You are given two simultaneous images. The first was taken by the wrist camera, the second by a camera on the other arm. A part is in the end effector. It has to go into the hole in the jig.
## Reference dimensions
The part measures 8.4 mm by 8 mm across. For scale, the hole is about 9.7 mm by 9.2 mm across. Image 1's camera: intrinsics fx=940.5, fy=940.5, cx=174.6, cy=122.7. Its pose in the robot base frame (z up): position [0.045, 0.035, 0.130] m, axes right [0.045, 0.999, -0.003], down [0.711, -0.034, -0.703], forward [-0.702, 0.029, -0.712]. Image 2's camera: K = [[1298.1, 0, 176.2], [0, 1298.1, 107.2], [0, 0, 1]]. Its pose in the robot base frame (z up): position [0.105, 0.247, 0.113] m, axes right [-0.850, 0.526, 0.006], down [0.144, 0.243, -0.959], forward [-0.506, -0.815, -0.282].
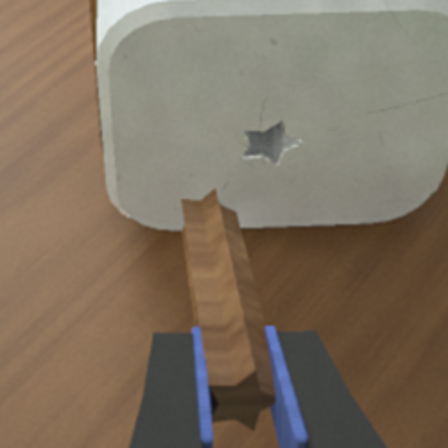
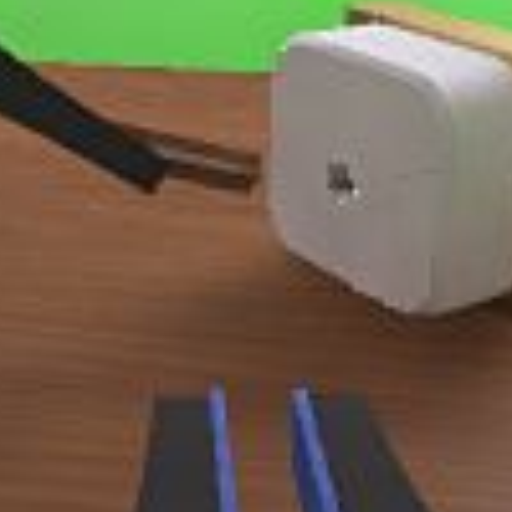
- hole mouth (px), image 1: (269, 144)
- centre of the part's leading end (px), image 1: (206, 213)
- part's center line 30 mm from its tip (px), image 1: (231, 345)
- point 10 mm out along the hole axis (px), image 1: (276, 193)
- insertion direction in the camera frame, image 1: [-0.04, -0.71, 0.70]
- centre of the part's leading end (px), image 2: (251, 173)
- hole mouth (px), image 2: (339, 182)
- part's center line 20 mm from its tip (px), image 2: (175, 156)
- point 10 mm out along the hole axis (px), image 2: (300, 190)
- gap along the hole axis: 14 mm
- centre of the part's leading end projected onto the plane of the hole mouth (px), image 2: (307, 161)
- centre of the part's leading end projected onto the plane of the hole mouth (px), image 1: (199, 141)

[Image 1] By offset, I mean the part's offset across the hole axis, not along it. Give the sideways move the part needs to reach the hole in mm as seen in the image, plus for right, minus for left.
+11 mm

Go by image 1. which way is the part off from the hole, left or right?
left

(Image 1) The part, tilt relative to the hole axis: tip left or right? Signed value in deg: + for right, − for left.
-4

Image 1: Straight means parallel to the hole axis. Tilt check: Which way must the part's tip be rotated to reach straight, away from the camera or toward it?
The tip must be rotated 20° toward the camera.

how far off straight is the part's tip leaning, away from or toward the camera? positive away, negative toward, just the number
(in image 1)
+20°

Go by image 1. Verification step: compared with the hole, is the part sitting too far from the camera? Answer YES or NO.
NO

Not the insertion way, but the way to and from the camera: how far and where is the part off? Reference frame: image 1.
3 mm too close to the camera

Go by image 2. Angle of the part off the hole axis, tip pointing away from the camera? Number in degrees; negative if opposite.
10
